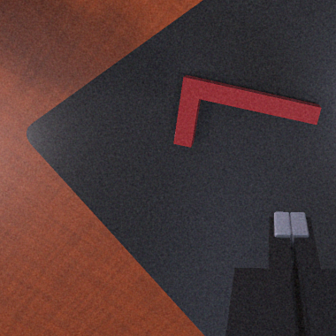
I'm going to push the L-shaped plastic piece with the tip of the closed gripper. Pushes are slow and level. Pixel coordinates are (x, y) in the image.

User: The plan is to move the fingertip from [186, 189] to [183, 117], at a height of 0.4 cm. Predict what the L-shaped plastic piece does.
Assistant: It slides, and turns clockwise by about 20° (seen from above).
